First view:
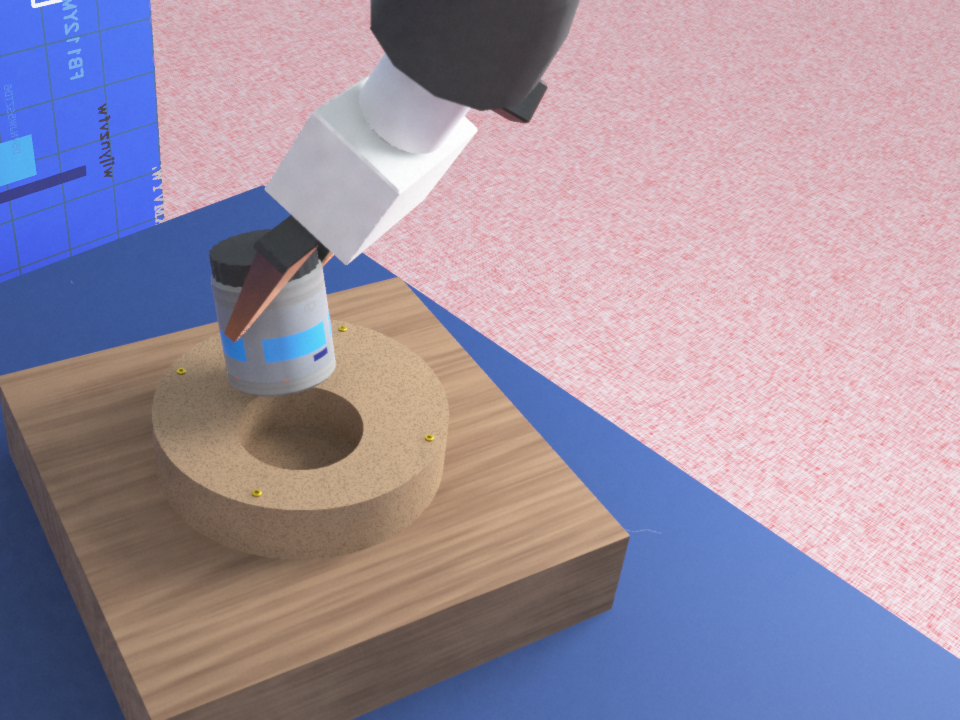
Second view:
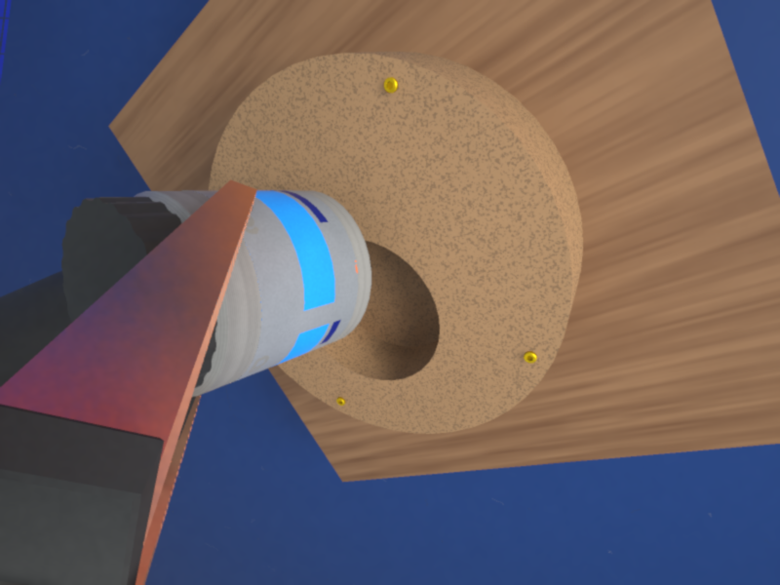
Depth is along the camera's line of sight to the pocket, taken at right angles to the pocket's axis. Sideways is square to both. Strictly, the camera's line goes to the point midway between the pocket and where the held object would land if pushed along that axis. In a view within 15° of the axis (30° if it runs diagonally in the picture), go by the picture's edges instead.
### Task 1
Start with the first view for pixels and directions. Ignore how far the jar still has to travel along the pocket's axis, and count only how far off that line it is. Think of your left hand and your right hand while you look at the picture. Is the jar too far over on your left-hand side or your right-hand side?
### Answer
It's too far over on the left-hand side.
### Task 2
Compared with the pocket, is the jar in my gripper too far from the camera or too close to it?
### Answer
It's too far from the camera.
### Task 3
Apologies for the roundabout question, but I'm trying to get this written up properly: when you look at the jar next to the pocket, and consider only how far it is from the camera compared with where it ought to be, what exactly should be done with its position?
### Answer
Move it closer to the camera
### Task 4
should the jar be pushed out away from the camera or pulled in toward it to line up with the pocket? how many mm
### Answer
pulled in toward the camera, 26.6 mm
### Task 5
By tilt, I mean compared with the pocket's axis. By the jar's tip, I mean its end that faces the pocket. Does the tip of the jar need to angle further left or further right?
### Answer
Further left
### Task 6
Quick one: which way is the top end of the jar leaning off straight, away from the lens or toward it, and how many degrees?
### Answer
Away from the lens, 14°
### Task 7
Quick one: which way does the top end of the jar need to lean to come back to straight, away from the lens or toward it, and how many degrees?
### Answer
Toward the lens, 14°
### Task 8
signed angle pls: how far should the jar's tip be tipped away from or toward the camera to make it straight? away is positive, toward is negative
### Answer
+14°
